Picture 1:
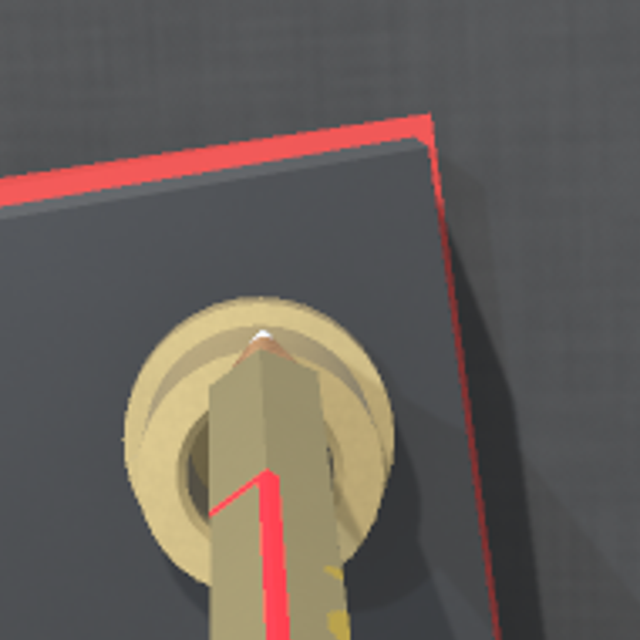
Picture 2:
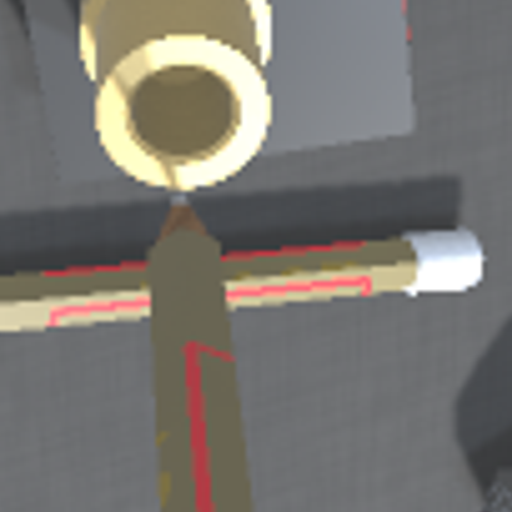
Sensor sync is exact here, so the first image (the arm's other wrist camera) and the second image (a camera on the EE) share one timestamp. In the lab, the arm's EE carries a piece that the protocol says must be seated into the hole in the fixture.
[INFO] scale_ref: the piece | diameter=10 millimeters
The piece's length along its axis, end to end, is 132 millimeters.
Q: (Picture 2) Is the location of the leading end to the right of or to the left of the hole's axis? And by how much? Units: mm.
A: Left, 1.2 mm
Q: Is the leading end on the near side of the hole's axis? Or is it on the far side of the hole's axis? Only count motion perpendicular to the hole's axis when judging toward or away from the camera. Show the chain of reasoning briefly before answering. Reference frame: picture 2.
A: Leading end at (179, 197), hole at (182, 113)
Gap along the axis ≈ 0.2 mm
Pushed straight in, it lands at (179, 196)
Its miss has a component of 81.6 px to the far side
Scale that way ≈ 6.83 px/mm
Offset = 81.6 / 6.83 = 11.9 mm
Answer: Far side
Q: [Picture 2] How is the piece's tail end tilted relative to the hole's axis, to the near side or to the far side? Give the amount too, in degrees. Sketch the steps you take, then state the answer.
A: Leading end at (179, 197)
50 mm back along its center line: (195, 373)
If it were straight, that would be at (198, 435)
The difference has a component of 58.8 px to the near side
At about 7.38 px/mm, that's 58.8 / 7.38 = 8.0 mm
Its tail end leans asin(8.0 / 50) = 9° that way, so its leading end points to the far side
Answer: Near side, 9°
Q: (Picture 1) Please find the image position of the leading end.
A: (262, 336)
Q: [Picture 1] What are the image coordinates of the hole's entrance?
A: (260, 475)
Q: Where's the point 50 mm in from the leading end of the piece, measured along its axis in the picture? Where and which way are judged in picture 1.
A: (275, 526)
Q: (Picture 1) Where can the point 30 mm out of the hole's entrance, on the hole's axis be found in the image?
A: (263, 535)
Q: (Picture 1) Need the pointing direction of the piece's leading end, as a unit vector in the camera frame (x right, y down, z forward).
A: [0.01, -0.45, 0.89]
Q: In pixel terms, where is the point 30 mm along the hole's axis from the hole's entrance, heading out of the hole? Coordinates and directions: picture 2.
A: (193, 242)
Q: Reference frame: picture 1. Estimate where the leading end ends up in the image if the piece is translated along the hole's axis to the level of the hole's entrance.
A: (262, 336)
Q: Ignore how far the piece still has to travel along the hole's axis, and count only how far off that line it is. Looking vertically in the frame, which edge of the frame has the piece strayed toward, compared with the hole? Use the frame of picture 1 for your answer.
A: The top edge
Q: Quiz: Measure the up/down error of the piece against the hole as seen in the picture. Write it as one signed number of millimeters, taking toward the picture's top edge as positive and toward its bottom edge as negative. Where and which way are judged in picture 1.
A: +12.0 mm
